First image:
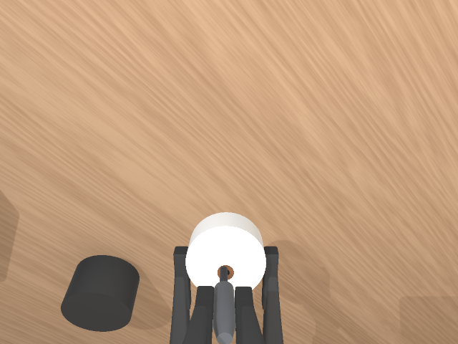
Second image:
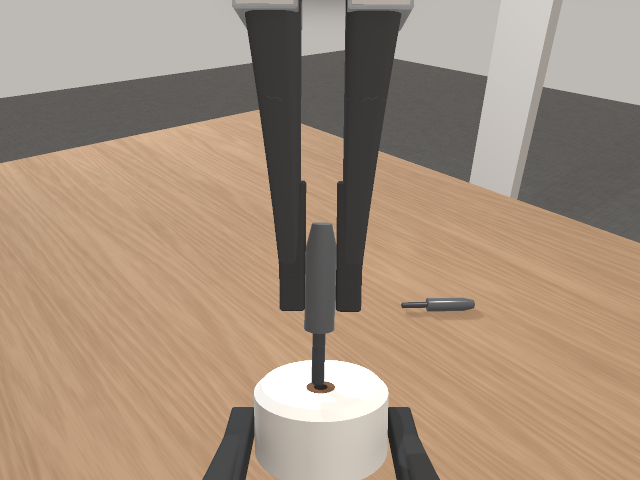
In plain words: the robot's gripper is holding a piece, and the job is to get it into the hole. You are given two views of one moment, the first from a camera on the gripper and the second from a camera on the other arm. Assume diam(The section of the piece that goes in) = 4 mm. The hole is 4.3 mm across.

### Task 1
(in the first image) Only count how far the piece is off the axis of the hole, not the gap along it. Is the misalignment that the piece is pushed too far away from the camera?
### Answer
No
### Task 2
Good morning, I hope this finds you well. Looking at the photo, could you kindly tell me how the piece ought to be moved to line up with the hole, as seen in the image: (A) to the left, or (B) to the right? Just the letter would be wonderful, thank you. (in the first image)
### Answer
B
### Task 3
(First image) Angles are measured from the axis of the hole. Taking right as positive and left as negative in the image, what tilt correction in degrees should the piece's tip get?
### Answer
2°
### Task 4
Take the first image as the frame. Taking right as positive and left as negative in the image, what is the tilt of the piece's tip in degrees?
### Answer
-2°
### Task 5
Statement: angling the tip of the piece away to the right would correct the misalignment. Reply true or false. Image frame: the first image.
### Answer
true
